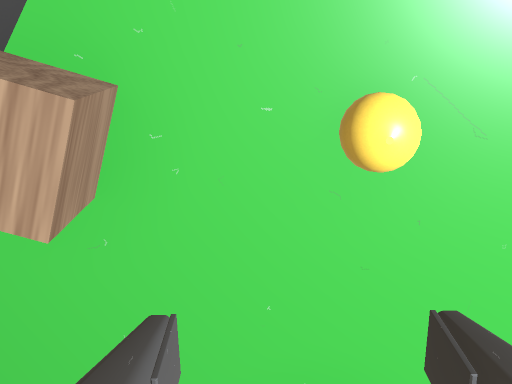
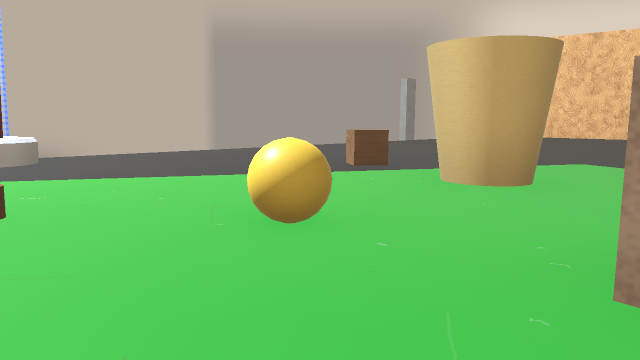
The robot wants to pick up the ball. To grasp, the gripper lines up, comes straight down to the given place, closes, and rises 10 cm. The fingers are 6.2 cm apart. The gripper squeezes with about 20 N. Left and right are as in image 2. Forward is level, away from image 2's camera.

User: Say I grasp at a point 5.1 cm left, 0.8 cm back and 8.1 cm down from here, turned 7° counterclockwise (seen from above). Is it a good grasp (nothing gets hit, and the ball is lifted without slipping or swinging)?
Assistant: Yes
